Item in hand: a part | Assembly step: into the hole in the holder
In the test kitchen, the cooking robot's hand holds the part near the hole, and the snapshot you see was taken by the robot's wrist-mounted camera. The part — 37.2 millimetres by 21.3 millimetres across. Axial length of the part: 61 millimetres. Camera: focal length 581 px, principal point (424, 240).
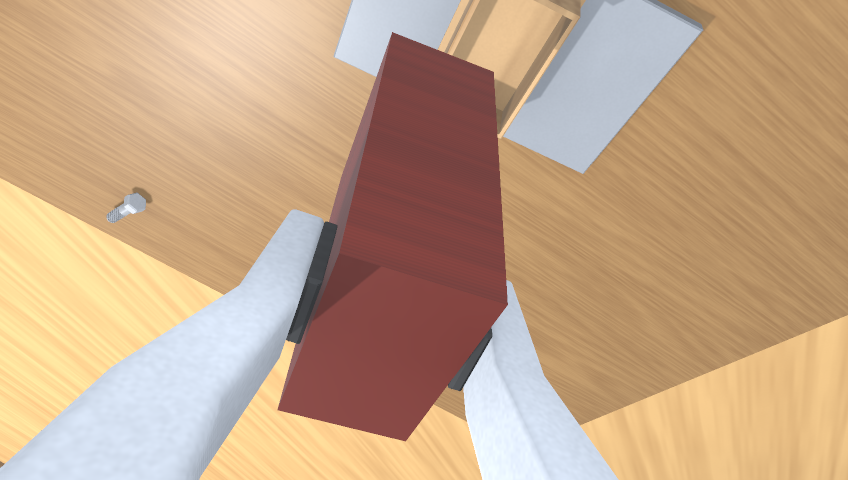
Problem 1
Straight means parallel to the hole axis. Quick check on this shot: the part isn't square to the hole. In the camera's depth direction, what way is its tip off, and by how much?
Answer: Away from the camera, 3°

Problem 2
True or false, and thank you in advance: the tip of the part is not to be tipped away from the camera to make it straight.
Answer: True

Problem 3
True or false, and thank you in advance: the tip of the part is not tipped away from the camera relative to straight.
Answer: False

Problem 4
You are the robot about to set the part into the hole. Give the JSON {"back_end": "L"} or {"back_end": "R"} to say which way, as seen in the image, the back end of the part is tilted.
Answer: {"back_end": "R"}

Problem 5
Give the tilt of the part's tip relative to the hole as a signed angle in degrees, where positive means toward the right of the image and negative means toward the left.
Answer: -6°

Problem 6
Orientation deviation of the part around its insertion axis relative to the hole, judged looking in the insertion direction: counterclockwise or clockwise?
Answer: counterclockwise

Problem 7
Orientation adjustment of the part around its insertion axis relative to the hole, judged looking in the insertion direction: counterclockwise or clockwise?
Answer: clockwise

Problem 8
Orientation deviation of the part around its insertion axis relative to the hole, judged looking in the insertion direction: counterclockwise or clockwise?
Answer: counterclockwise

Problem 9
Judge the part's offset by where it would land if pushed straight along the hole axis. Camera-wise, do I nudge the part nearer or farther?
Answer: farther

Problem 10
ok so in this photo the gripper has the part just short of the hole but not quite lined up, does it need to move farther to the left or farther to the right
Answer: farther to the right

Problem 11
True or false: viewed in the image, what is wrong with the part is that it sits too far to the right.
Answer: False

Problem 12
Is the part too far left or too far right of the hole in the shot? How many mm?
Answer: Left, 15.4 mm
